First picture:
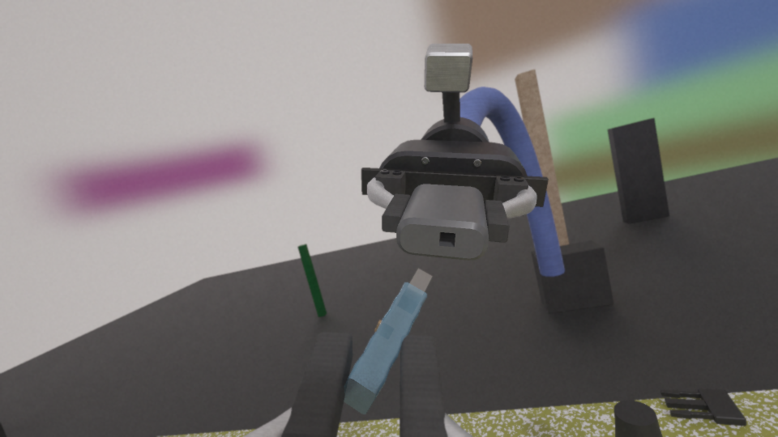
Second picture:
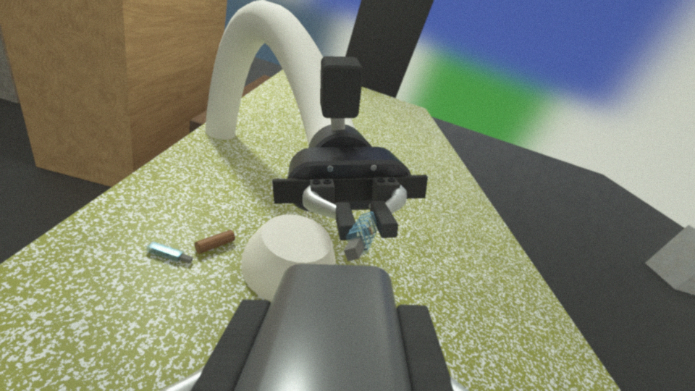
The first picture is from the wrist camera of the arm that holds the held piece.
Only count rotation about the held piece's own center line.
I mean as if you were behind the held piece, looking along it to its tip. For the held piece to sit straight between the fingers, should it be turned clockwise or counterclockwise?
Counterclockwise
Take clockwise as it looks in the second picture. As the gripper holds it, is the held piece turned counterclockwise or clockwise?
Counterclockwise
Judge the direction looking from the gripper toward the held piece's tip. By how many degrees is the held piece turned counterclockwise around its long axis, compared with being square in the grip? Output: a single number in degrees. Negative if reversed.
-19
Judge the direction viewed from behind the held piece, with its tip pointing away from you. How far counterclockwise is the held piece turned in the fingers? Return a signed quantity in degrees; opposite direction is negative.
-19
